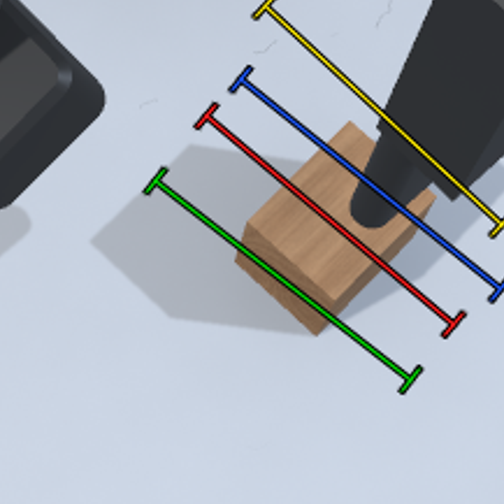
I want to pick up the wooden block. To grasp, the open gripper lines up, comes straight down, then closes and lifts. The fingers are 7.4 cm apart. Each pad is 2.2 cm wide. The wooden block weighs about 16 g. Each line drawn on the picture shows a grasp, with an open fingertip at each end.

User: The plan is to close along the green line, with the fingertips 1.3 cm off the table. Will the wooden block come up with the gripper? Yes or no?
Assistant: Yes
